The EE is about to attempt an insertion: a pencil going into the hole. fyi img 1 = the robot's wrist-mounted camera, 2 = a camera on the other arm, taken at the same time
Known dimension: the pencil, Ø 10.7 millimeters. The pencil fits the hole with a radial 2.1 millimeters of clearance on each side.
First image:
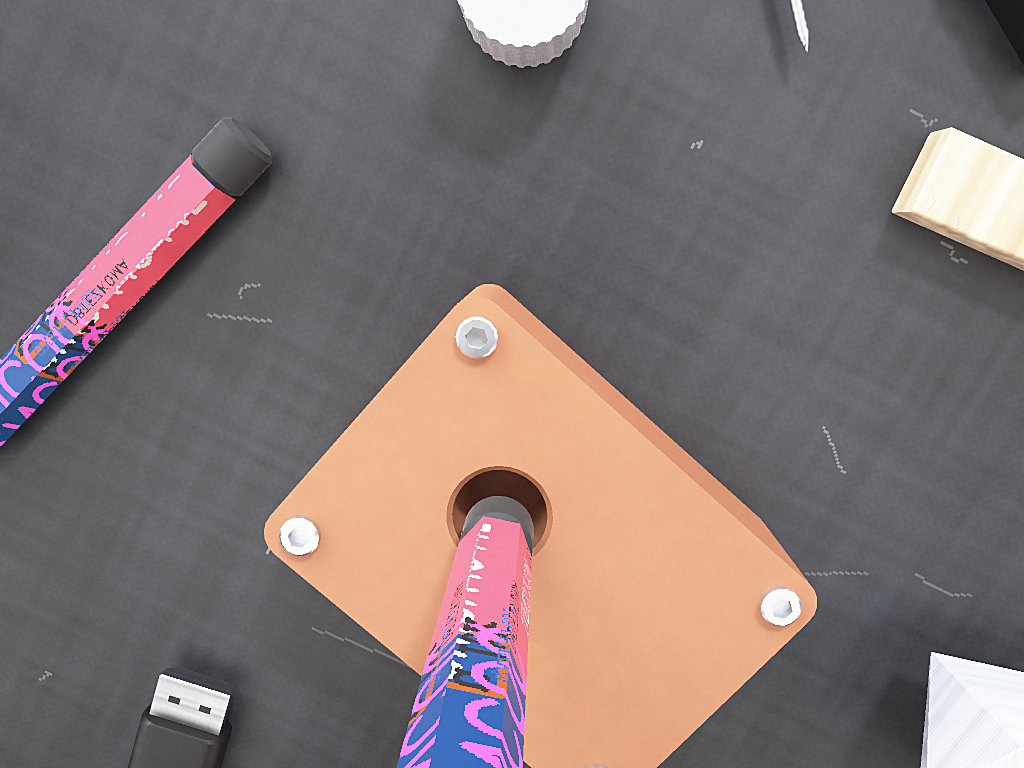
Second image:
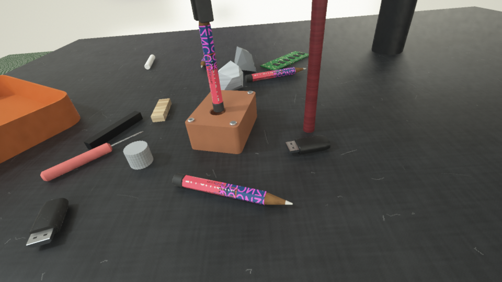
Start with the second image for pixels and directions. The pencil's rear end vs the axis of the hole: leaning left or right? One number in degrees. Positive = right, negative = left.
0
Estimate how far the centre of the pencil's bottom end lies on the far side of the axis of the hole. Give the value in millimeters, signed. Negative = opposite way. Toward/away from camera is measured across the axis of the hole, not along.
0
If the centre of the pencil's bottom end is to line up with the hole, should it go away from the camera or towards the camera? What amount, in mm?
0 mm
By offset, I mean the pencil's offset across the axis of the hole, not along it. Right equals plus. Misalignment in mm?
1 mm
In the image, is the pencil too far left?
No
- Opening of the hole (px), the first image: (499, 517)
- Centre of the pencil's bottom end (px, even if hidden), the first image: (499, 527)
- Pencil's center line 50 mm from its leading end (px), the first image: (471, 700)
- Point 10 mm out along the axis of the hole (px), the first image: (496, 540)
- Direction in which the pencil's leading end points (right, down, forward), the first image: [0.03, -0.18, 0.98]
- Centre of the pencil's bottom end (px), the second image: (219, 110)
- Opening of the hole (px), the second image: (217, 110)
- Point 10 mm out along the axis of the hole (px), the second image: (216, 101)
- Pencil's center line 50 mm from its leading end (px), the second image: (210, 60)
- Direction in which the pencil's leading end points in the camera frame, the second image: [0.07, 0.80, 0.60]
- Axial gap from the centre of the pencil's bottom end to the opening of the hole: 0 mm
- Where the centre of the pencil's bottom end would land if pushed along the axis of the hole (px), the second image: (219, 110)
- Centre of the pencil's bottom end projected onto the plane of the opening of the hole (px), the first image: (499, 526)
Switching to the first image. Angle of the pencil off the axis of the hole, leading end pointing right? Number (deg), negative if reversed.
0
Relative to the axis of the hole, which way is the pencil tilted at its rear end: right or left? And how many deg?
0 degrees
